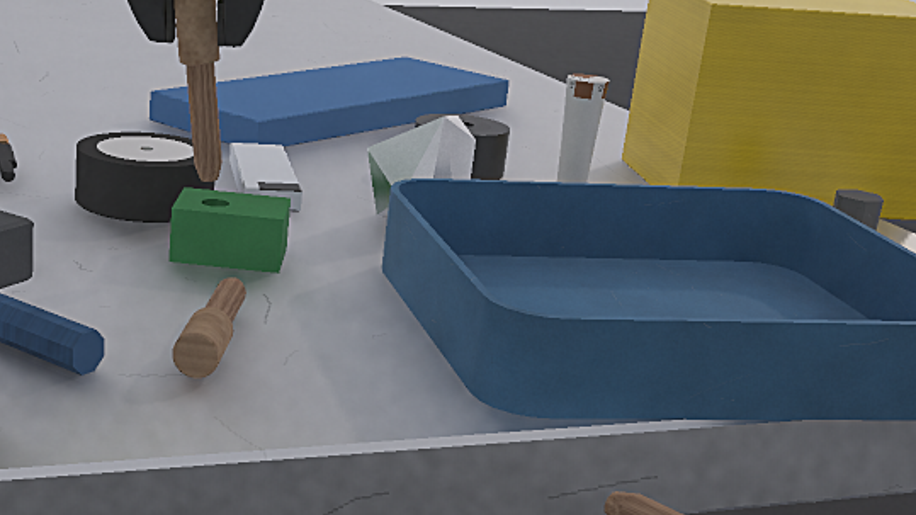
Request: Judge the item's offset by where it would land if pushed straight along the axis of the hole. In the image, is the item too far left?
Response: Yes
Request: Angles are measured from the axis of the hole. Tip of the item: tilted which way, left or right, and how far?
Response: 8.3° to the right
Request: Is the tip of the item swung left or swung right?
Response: It's swung right.
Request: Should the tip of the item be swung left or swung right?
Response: It should be swung left.
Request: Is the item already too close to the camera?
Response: Yes
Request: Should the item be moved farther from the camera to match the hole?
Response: Yes
